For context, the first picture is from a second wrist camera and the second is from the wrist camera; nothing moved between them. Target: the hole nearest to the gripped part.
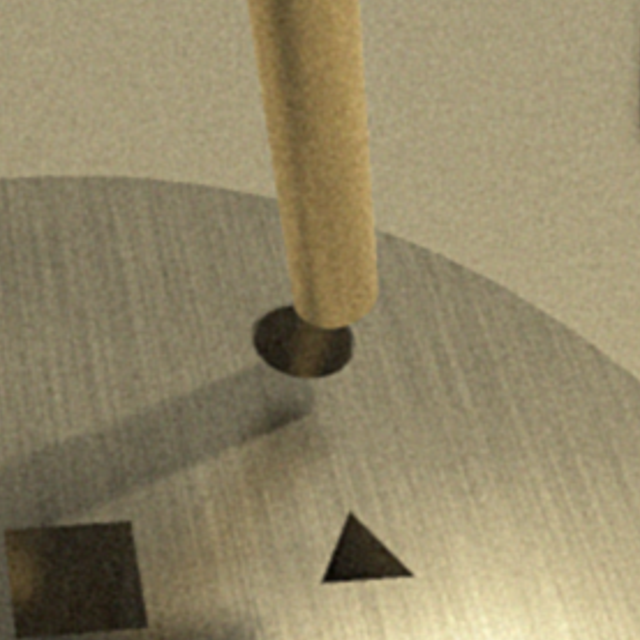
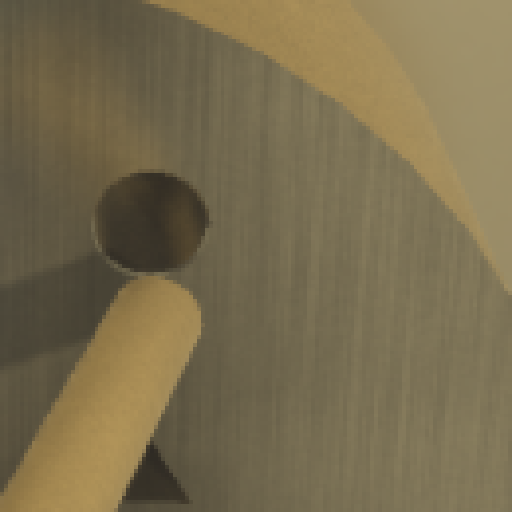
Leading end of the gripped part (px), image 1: [335, 293]
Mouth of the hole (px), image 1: [303, 339]
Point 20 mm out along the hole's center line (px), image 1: [342, 194]
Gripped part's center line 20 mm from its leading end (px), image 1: [318, 143]
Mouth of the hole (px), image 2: [150, 224]
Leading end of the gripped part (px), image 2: [157, 316]
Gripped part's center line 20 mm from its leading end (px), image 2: [98, 429]
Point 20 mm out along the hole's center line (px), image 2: [158, 321]
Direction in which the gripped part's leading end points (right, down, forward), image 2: [0.30, -0.36, 0.88]
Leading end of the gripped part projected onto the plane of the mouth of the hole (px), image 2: [152, 263]
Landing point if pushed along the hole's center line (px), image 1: [314, 368]
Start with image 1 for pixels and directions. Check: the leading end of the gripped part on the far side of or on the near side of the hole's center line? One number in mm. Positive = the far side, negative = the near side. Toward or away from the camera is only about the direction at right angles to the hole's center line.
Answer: -3.9
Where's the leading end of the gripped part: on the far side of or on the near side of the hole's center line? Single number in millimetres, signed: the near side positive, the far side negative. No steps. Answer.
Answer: 3.9
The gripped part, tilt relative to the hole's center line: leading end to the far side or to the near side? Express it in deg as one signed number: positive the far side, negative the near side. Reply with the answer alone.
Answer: 9
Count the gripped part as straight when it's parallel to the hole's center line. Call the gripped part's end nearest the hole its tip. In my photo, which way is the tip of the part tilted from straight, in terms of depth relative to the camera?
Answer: Away from the camera
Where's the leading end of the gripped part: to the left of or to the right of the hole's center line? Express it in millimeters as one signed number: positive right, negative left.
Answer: 2.1
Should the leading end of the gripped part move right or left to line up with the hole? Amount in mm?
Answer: 2.1 mm left
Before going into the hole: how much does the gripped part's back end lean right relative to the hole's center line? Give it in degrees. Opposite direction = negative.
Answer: -15
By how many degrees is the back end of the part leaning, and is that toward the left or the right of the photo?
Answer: 15°, toward the left.
